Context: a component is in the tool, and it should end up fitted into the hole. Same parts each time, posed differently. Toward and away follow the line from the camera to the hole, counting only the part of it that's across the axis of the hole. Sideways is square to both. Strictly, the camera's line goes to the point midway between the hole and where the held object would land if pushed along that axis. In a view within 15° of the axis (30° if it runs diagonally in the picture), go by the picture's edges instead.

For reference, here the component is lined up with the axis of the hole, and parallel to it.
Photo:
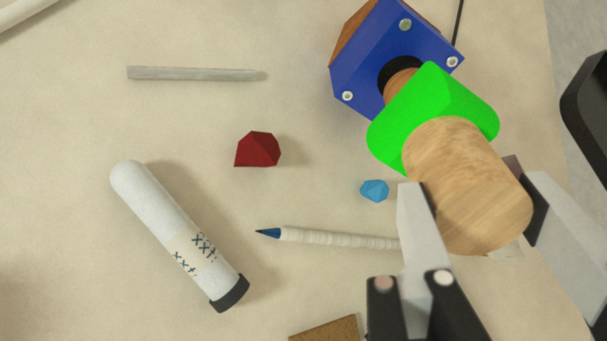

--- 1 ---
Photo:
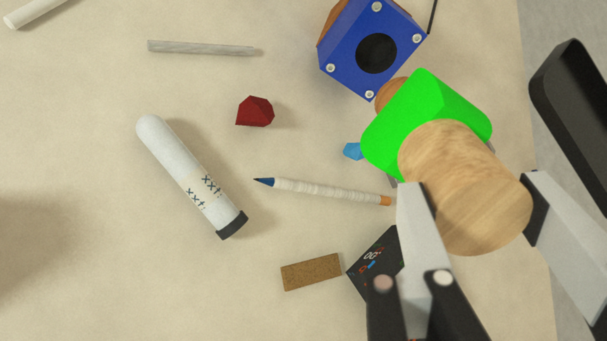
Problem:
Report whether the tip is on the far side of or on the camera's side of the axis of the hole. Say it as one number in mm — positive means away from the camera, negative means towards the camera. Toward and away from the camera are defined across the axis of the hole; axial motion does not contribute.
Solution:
2.5
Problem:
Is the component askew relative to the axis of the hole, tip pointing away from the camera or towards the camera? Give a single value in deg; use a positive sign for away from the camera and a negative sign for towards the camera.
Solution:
1.4
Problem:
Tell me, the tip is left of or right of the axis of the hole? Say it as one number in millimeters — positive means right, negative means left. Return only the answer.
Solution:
0.5
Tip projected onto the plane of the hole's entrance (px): [378, 56]
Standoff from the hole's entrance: 69.5 mm

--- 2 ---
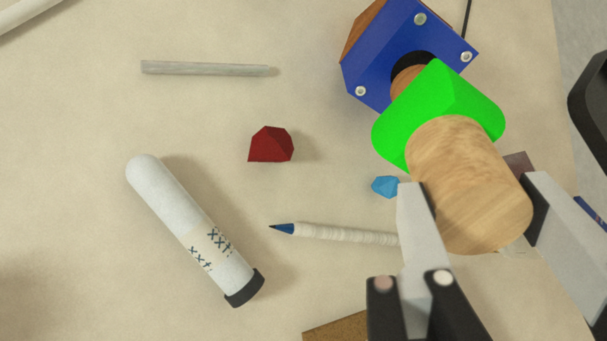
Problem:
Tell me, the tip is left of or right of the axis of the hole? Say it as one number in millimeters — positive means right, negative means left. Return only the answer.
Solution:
-3.6
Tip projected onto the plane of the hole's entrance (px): [408, 75]
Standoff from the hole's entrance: 18.0 mm

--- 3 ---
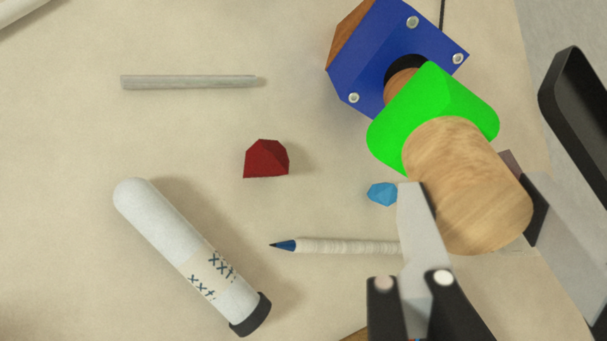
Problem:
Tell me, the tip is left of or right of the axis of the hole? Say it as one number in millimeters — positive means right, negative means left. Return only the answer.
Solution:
-4.4
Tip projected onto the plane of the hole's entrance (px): [401, 83]
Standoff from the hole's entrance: 12.5 mm

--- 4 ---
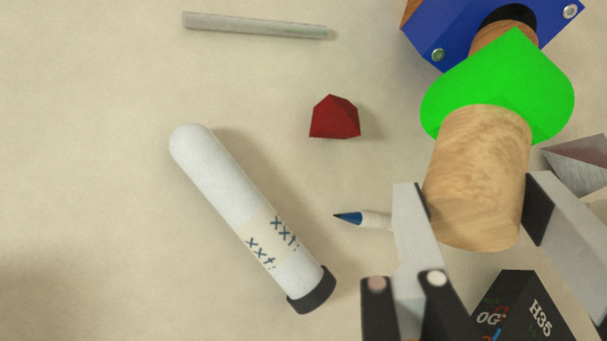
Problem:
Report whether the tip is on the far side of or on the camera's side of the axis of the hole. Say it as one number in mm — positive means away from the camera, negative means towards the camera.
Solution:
-1.1
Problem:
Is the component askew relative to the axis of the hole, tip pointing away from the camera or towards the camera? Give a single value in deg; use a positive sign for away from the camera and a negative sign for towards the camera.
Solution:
12.1
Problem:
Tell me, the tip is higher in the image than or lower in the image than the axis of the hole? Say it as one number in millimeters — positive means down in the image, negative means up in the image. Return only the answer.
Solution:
4.1
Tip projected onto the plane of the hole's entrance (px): [497, 40]
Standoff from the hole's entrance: 7.2 mm

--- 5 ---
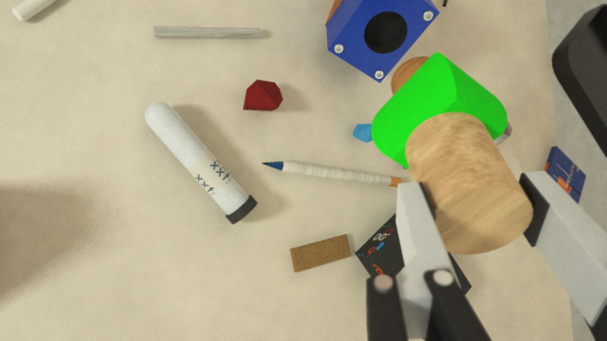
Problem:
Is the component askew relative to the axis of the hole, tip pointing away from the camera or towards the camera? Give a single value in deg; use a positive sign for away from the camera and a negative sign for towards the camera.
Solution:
0.0
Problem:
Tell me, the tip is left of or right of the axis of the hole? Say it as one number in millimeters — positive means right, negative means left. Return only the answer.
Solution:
6.8
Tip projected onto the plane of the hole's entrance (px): [396, 31]
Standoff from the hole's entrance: 69.9 mm

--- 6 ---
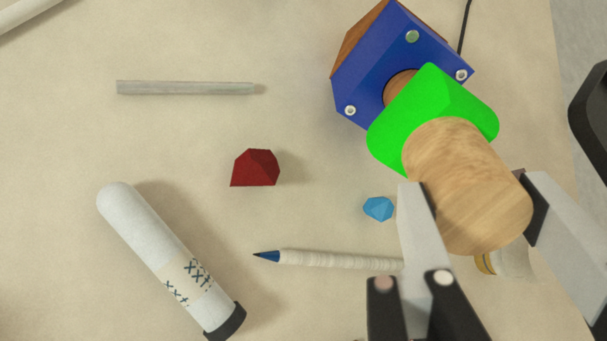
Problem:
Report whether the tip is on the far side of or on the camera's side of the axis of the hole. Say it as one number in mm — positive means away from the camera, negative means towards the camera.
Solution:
-0.2
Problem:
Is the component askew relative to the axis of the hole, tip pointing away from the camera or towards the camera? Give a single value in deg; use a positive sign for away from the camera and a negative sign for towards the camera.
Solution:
0.4
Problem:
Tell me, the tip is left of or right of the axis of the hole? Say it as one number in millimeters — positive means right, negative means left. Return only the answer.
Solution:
0.2
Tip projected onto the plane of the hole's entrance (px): [408, 93]
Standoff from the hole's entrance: 0.9 mm

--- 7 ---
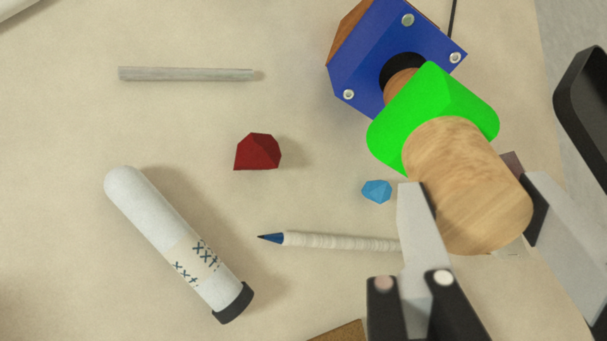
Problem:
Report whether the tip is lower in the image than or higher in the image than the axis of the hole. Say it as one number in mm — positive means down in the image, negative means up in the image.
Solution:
3.6
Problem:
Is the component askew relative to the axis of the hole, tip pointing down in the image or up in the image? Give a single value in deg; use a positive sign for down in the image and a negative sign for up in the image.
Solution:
-0.1
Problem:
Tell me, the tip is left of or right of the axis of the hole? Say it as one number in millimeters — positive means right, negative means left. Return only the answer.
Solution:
-0.2
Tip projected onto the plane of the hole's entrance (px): [402, 82]
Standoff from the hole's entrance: 12.3 mm
